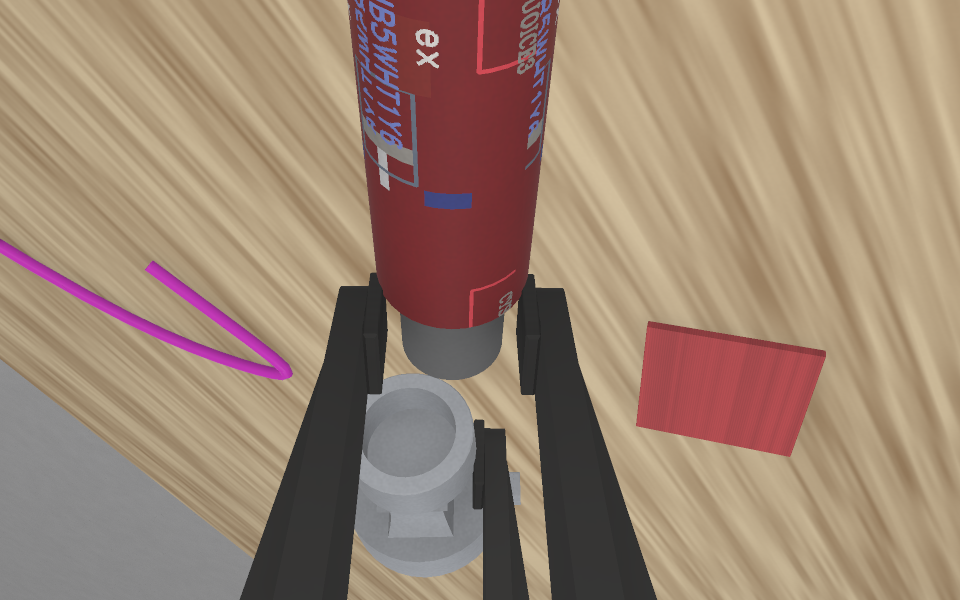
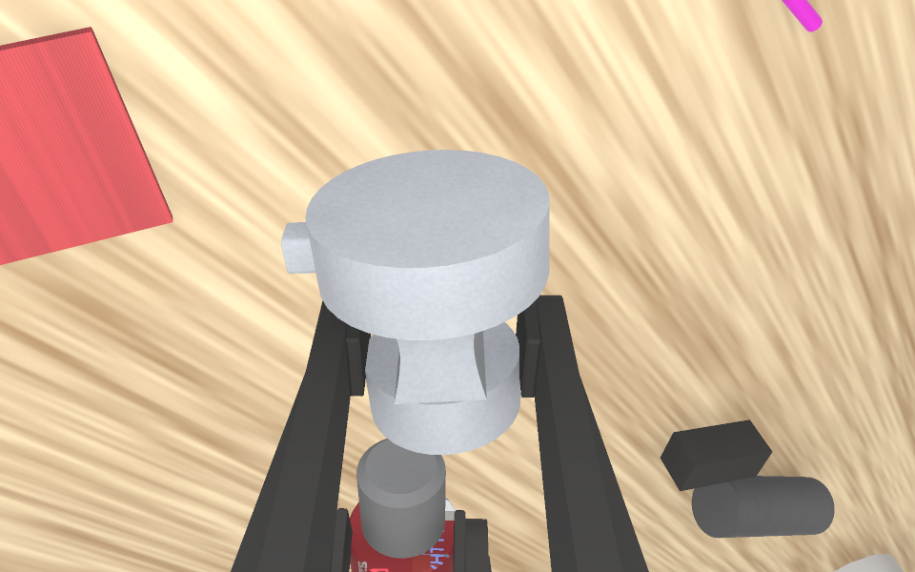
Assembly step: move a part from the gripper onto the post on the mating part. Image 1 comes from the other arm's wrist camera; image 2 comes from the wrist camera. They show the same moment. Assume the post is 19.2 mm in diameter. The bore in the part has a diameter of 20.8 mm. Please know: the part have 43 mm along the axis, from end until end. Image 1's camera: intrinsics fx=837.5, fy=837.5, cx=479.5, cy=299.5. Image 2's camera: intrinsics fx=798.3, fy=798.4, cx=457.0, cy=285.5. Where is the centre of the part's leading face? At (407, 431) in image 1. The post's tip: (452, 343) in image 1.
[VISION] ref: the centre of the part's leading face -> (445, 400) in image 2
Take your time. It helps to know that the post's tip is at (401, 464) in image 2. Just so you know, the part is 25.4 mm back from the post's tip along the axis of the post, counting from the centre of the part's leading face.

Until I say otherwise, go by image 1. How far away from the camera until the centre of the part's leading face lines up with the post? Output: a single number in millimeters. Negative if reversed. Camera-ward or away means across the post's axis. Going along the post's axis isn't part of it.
5
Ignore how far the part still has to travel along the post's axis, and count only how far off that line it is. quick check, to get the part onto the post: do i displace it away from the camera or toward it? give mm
away from the camera, 5 mm
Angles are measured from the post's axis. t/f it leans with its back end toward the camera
false
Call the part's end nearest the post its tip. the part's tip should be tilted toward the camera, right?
no
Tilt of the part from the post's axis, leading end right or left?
left
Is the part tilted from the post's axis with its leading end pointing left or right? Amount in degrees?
left, 5 deg
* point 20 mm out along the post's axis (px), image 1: (452, 397)
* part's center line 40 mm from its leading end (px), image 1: (426, 497)
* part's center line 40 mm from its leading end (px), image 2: (428, 215)
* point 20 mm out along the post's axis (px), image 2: (398, 400)
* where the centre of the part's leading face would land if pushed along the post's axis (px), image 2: (444, 484)
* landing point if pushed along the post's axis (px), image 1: (402, 365)
